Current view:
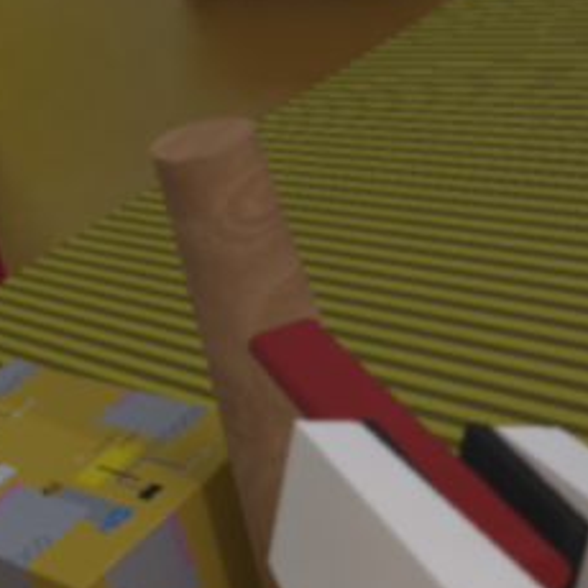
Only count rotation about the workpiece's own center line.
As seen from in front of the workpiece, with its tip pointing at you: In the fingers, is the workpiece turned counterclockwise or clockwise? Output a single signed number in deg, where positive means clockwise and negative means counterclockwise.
23
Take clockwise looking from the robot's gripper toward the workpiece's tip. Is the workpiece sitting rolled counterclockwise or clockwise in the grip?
counterclockwise
